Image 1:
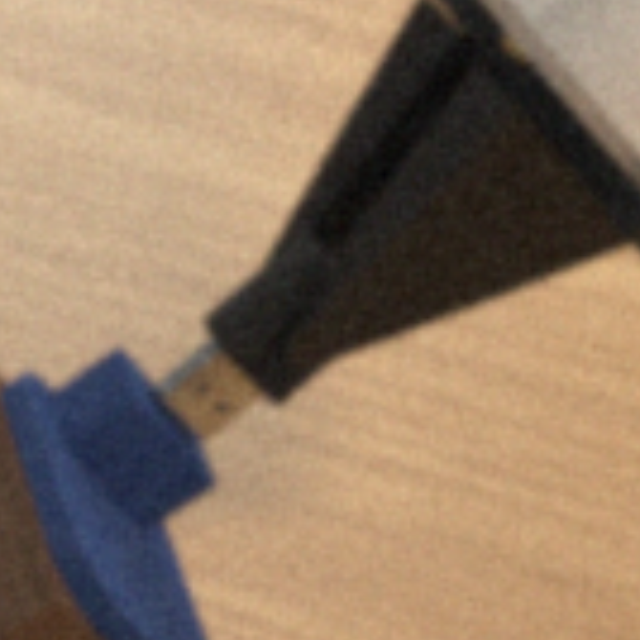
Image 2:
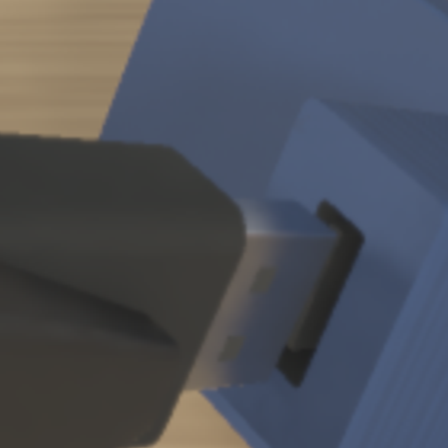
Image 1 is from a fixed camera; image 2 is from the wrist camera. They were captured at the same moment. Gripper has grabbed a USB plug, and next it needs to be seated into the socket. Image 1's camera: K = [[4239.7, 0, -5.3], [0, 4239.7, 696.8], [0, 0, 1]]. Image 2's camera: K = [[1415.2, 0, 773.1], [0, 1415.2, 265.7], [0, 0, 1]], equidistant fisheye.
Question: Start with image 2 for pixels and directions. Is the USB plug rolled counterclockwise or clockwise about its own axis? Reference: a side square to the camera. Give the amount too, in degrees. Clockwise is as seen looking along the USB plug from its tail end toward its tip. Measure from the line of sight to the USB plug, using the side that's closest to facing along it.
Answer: clockwise, 35.4 degrees

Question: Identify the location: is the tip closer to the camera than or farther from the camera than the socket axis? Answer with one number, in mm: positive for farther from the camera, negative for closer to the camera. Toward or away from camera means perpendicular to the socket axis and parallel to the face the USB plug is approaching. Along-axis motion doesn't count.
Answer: 1.0

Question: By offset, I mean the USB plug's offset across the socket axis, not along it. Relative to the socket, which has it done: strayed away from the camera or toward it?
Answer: away

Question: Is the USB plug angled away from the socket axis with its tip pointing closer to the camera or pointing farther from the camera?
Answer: farther

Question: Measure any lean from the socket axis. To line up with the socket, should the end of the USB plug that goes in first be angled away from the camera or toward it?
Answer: toward
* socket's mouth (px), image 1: (168, 415)
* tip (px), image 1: (179, 414)
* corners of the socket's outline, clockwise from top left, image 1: (143, 381), (187, 430), (194, 449), (150, 400)
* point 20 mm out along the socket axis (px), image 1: (274, 343)
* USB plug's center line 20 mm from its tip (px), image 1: (277, 331)
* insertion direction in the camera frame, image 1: [-0.80, 0.54, 0.25]
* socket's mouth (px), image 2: (309, 294)
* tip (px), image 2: (282, 292)
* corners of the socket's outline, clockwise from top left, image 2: (322, 195), (367, 235), (298, 391), (257, 349)
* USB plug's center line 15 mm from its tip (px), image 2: (121, 298)
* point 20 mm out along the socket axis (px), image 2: (67, 300)
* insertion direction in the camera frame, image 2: [0.46, 0.00, 0.89]
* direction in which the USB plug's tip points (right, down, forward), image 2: [0.36, -0.01, 0.93]
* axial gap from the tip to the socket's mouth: 1.6 mm
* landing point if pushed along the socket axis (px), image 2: (299, 291)
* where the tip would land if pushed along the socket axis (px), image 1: (171, 420)

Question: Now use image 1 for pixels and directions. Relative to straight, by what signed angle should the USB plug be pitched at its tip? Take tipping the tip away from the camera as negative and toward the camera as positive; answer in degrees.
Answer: -2.9°

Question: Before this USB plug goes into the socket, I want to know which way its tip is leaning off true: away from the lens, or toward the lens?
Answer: Toward the lens
